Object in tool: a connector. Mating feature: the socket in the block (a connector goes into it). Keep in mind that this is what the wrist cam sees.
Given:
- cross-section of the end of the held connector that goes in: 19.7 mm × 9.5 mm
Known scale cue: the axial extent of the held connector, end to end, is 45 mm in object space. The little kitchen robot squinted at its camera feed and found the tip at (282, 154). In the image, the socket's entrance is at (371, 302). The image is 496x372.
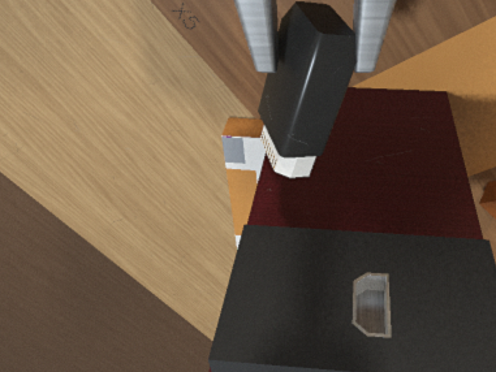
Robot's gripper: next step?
Swing the connector's back end 16° left and 3° toward the camera, pivoting on its tip. Roll it 28° clockwise, as seen from its back end. Shift the connector 28.2 mm right and 17.0 mm toward the camera. Then guide it straight in.
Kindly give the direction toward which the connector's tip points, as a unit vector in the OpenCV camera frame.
[-0.27, 0.80, 0.53]
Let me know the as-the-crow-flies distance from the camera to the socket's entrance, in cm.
16.6 cm
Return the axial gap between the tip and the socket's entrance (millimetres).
48.6 mm
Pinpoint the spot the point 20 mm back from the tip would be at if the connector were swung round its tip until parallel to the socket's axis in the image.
(278, 99)
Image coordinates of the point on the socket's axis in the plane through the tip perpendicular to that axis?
(382, 199)
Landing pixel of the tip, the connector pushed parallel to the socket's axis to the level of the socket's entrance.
(288, 256)
